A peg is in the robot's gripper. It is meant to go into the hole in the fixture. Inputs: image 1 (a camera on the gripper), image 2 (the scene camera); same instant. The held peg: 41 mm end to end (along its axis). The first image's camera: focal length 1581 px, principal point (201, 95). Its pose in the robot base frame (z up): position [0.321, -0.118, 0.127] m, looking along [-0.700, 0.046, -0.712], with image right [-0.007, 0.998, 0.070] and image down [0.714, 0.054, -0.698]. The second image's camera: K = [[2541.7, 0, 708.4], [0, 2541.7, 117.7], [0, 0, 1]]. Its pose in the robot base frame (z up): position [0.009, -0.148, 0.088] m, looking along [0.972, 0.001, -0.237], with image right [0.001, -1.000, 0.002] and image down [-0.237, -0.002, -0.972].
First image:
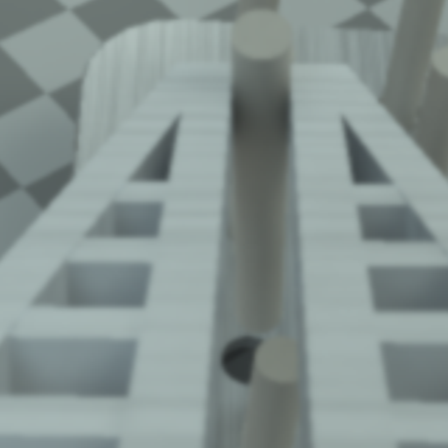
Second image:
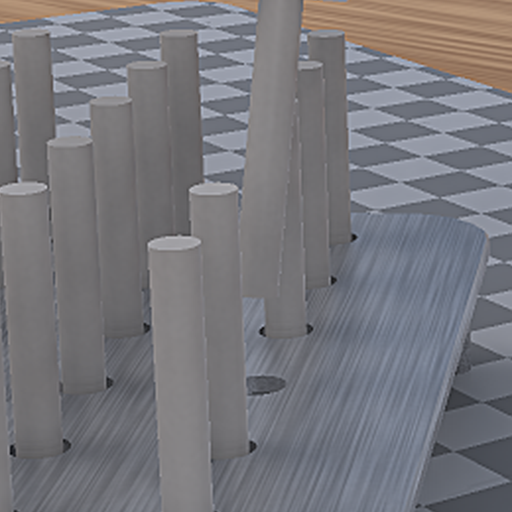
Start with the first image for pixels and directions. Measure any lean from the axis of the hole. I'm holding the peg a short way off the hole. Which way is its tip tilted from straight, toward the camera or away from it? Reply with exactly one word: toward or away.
away
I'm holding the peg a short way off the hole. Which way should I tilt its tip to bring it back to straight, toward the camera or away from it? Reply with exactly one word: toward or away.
toward
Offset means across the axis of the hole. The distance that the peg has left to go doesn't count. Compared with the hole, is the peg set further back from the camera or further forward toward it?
Further forward
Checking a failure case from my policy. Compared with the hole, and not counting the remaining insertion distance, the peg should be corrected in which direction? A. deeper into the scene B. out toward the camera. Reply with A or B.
A
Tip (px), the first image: (259, 312)
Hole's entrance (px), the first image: (250, 360)
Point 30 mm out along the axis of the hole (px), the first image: (285, 139)
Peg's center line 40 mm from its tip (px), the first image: (261, 43)
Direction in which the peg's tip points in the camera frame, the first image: [0.03, 0.56, 0.83]
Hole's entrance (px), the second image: (257, 385)
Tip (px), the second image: (255, 295)
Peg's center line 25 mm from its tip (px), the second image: (278, 30)
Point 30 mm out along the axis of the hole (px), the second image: (244, 75)
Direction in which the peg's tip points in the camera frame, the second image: [-0.10, 0.99, 0.06]
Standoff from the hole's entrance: 0.0086 m
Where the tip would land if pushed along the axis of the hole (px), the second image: (259, 381)
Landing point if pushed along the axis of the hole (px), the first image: (250, 368)
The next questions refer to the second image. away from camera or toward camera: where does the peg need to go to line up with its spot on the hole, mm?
toward camera, 0.9 mm
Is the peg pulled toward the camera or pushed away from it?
pushed
